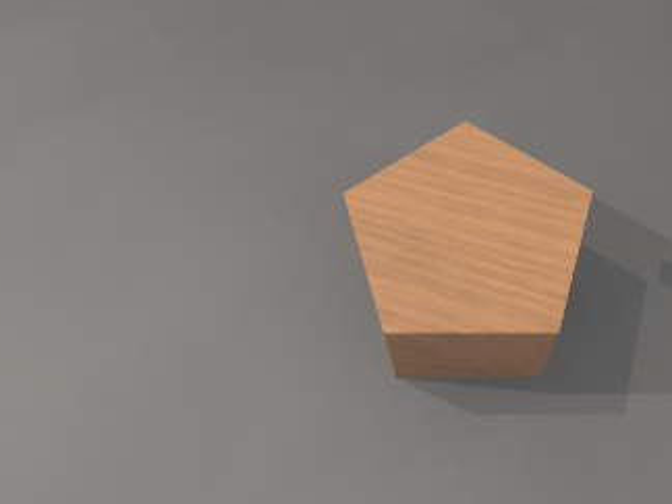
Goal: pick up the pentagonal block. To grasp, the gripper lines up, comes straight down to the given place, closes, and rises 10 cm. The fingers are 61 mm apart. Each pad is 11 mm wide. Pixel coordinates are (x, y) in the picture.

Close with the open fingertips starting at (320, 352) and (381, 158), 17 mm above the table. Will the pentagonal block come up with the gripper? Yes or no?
No
